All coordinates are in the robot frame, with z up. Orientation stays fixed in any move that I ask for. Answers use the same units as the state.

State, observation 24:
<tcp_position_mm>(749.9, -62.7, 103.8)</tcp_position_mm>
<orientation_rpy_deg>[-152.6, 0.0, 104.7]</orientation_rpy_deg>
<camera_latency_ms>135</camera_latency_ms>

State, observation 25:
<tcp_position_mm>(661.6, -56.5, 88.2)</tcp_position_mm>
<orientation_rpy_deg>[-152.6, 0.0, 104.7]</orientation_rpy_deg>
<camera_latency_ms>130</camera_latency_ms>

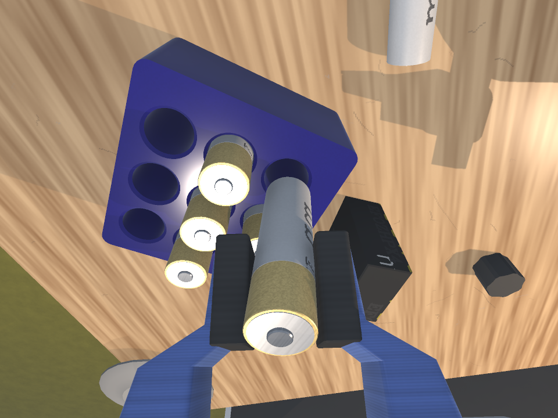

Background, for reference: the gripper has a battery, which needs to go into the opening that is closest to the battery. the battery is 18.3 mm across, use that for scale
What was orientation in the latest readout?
[-152.6, 0.0, 104.7]
